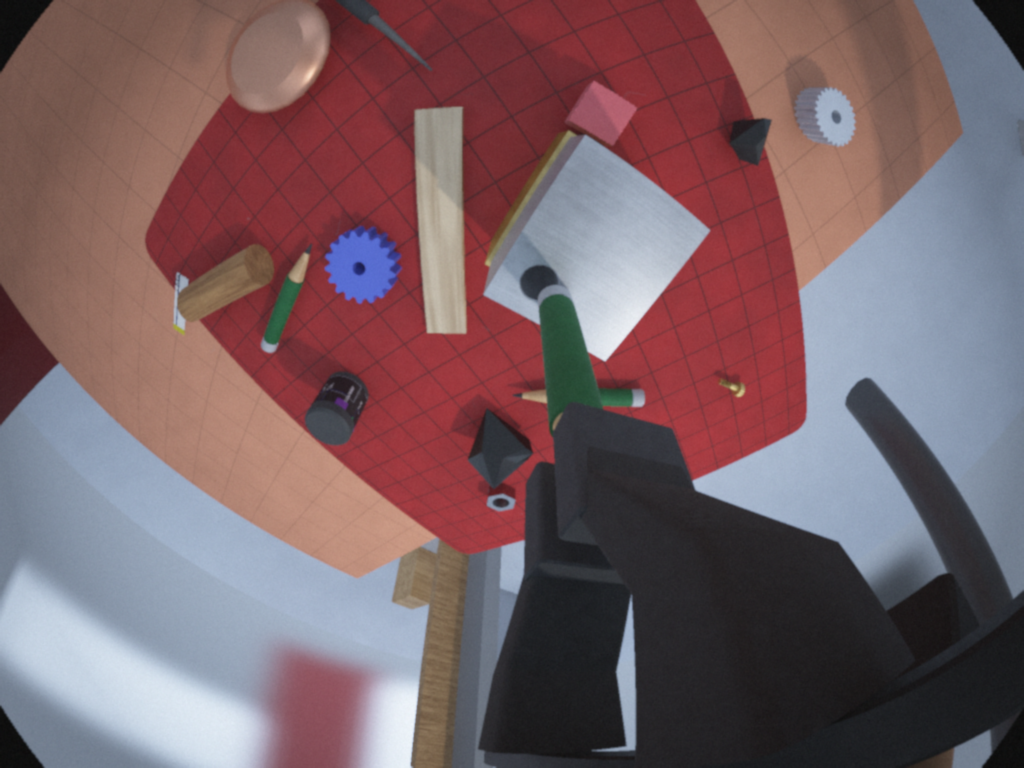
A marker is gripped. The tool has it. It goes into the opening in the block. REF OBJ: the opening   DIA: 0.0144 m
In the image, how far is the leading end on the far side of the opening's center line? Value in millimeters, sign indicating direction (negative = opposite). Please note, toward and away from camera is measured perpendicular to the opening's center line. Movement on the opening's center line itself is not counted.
7.7
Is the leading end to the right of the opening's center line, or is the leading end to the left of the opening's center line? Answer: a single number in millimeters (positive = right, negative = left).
4.7
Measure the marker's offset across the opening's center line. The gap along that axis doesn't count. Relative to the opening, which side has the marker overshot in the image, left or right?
Right
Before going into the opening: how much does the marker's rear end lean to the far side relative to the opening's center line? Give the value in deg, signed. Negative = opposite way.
0
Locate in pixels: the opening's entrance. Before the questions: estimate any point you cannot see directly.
[539, 283]
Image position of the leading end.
[554, 300]
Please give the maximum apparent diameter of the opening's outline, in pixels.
38
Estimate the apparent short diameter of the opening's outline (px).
35
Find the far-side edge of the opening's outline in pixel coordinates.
[542, 300]
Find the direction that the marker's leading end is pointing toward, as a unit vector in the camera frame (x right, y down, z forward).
[0.02, -0.61, 0.80]
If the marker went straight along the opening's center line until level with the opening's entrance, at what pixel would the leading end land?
[554, 299]
